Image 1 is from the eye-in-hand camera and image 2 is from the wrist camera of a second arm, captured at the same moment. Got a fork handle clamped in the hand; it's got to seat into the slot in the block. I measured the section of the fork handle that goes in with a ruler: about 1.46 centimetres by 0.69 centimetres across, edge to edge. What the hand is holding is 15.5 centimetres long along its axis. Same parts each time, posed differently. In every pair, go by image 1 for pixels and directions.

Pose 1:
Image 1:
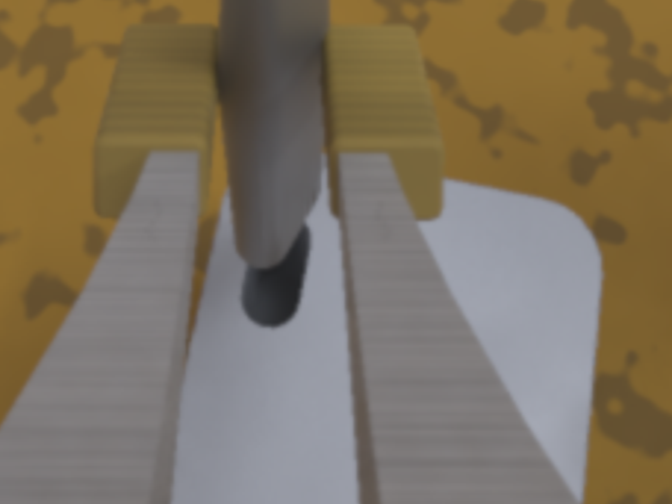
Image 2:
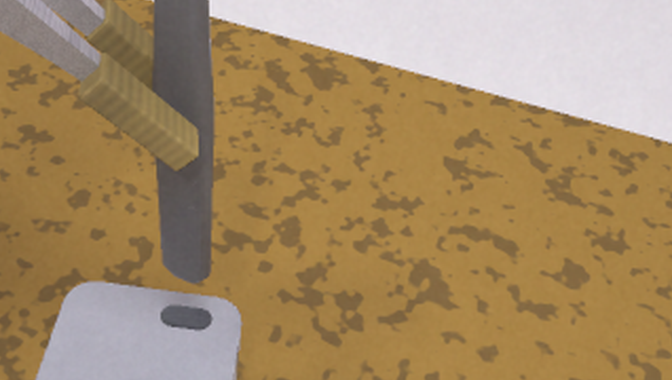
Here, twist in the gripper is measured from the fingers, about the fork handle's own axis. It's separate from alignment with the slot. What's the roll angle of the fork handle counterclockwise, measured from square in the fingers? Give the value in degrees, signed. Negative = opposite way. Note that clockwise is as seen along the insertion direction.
-30

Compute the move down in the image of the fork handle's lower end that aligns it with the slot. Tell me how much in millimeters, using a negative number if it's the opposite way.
+0.4

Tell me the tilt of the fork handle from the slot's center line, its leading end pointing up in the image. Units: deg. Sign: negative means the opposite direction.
0

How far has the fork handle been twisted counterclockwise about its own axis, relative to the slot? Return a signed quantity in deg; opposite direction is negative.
-19

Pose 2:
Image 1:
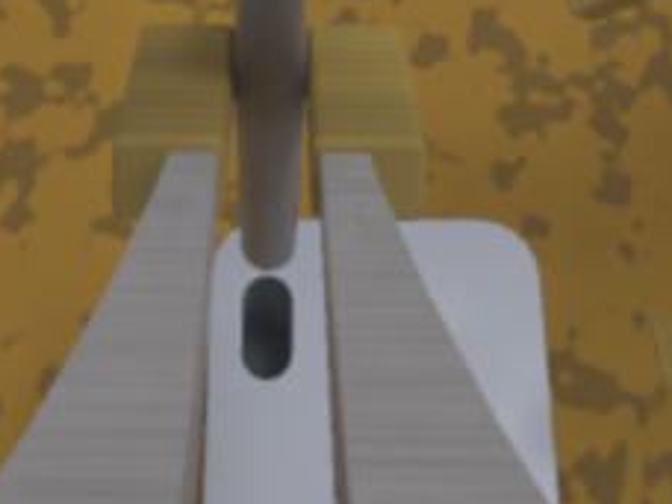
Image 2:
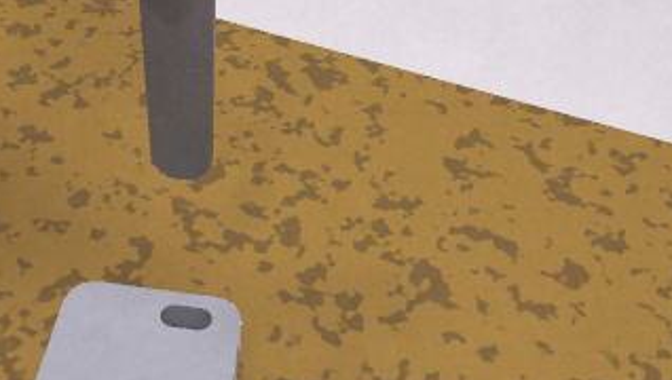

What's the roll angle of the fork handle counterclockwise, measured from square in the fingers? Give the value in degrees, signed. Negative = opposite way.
0

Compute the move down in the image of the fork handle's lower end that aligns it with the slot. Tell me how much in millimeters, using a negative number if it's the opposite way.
0.0

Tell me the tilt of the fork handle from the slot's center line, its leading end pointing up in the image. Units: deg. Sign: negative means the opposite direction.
0

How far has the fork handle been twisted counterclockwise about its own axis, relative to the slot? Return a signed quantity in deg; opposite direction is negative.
0
